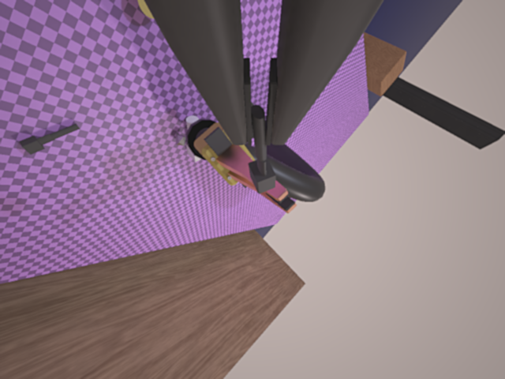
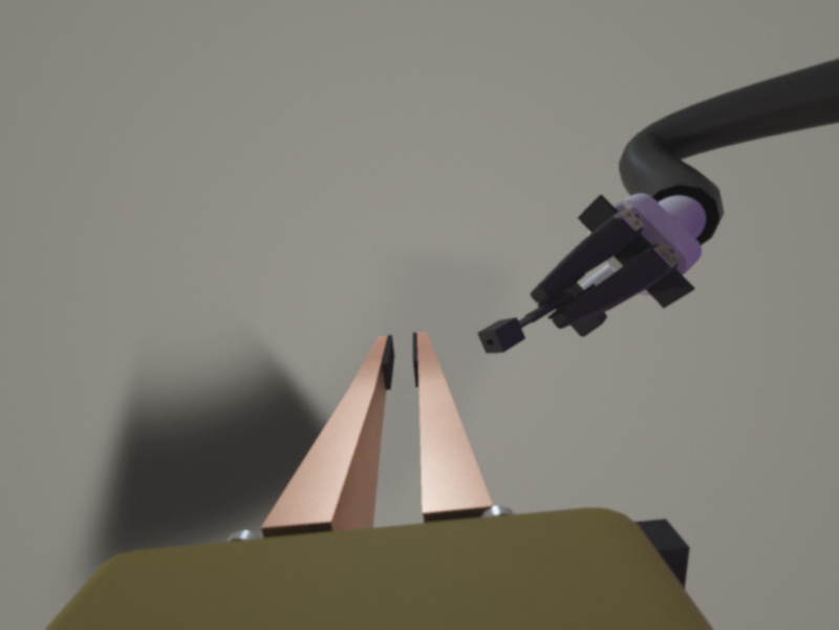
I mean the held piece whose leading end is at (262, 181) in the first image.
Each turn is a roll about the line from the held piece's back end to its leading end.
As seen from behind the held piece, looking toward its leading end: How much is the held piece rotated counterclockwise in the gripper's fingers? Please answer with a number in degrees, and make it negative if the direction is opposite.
+22
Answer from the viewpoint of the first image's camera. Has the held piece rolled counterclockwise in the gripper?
yes
